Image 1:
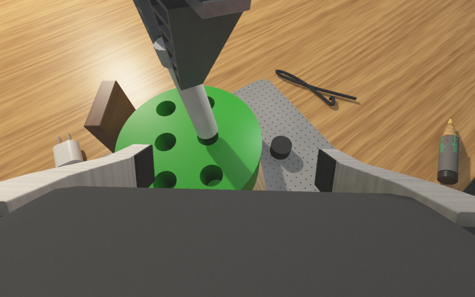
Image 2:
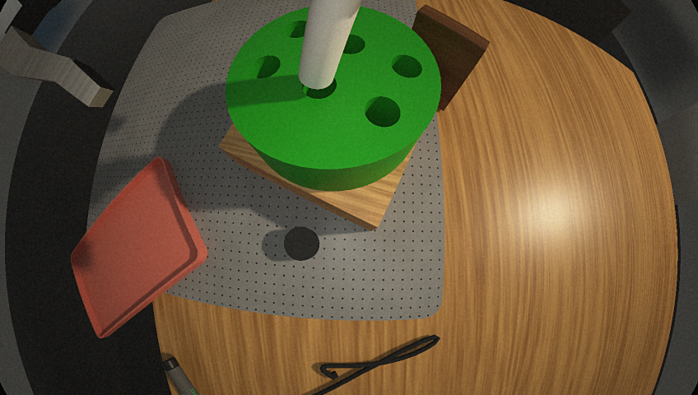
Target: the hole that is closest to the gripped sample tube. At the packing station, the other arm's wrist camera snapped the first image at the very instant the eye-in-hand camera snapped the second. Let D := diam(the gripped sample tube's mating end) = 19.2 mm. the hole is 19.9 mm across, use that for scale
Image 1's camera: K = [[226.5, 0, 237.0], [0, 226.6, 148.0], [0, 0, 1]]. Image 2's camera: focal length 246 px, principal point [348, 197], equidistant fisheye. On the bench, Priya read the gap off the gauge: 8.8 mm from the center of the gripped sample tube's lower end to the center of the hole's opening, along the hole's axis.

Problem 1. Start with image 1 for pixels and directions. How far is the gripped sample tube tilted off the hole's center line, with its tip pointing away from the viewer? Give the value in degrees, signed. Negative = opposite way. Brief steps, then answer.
If it were straight, the gripped sample tube would be seen about 34° from end-on
It's seen about 46° from end-on
Its rear end leans 46 - 34 = 12° away from the viewer, so its tip points toward the viewer
Answer: -12
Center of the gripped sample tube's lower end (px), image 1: [207, 131]
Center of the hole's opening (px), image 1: [207, 136]
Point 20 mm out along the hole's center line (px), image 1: [204, 123]
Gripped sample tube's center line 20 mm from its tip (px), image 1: [201, 115]
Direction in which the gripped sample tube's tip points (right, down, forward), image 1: [0.17, 0.62, 0.77]
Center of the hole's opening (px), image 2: [319, 84]
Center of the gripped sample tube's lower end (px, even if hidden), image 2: [315, 76]
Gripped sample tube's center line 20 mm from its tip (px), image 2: [321, 51]
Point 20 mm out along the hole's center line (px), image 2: [316, 61]
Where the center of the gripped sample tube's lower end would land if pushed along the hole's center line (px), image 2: [317, 85]
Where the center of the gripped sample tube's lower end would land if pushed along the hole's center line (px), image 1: [209, 136]
